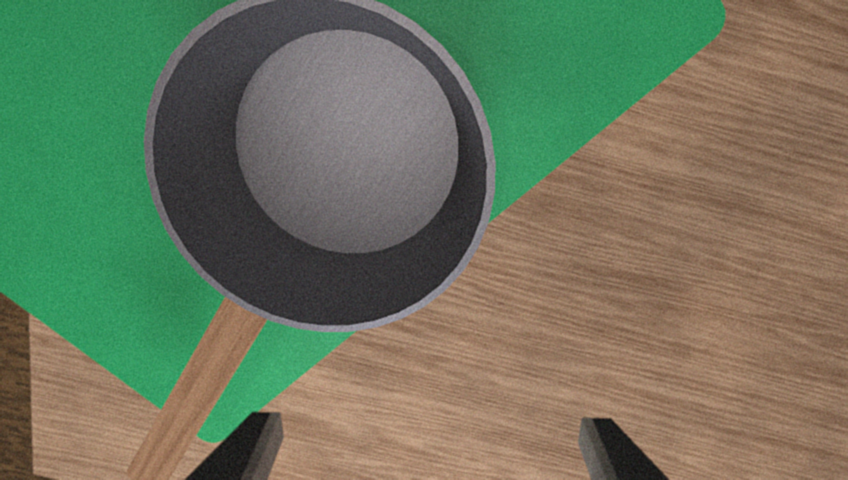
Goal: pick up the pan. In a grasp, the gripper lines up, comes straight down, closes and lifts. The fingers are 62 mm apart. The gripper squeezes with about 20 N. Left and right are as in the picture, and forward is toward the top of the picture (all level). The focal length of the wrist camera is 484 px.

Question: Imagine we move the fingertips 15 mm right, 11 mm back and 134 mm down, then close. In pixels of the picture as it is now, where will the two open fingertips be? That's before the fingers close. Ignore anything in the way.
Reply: (398, 238) and (529, 239)

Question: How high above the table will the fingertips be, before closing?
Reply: 50 mm

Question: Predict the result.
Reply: It swings in the fingers, since they grip too far from its center of mass.

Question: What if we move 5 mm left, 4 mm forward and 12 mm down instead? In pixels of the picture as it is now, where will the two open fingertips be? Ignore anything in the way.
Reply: (273, 371) and (542, 376)
